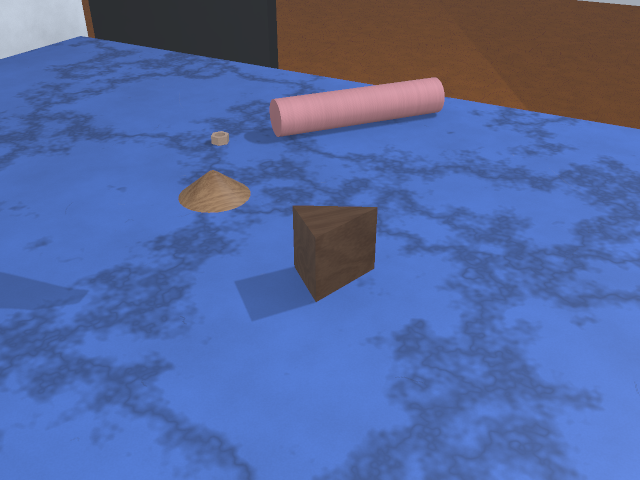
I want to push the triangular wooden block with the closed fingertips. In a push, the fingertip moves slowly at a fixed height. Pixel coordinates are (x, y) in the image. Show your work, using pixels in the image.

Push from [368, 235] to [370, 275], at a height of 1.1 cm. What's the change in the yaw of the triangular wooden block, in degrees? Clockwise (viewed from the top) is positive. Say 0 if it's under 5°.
Center of mass: [328, 248]
Looking along the push, its line passes 2.2 cm left of the center of mass.
Pushing on the left turns it clockwise.
Answer: 60
